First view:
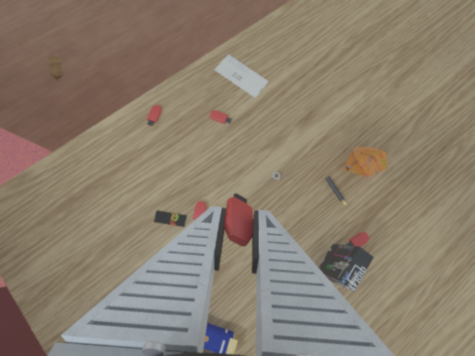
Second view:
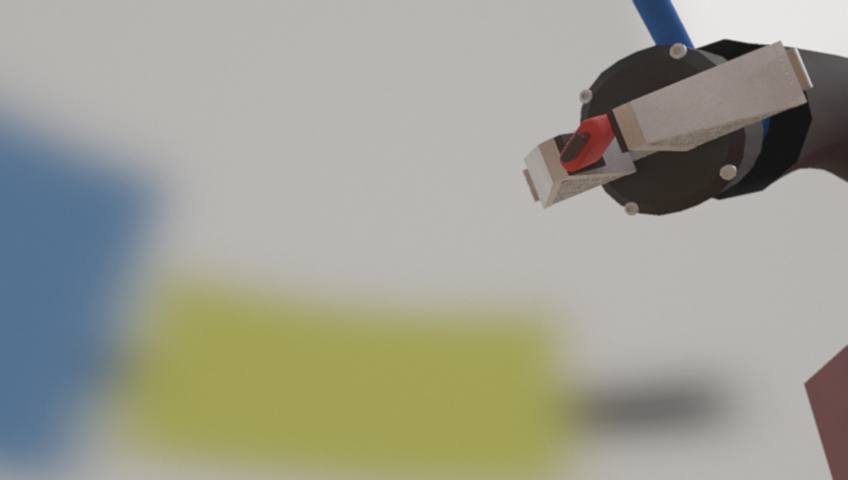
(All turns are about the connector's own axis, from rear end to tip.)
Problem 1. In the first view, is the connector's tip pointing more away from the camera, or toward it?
Away
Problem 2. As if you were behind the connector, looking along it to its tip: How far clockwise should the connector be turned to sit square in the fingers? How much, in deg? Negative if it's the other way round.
-31
